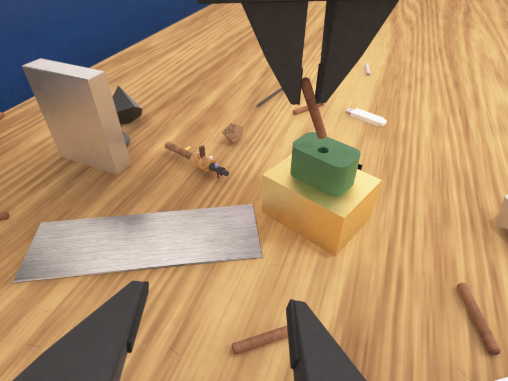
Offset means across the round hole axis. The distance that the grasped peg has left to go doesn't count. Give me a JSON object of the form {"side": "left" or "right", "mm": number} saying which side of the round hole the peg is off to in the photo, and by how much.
{"side": "left", "mm": 1.2}

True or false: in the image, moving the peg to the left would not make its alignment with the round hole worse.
False

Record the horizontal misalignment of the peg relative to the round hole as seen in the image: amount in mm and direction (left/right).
1.2 mm left

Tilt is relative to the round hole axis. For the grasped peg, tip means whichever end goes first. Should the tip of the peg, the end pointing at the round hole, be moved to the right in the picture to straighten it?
No

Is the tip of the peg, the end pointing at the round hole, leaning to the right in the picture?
Yes

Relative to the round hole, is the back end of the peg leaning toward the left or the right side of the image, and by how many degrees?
Toward the left side, 20 degrees

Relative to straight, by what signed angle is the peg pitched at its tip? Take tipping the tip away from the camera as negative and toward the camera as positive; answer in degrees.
-8°

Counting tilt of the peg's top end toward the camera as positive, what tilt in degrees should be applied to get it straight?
-8°

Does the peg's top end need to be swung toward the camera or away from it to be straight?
The top end needs to be swung away from the camera.

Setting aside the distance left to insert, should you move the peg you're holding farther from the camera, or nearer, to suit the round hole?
Nearer

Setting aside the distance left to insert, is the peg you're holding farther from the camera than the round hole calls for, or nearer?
Farther

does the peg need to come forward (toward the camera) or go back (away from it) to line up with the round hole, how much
forward, 3.7 mm
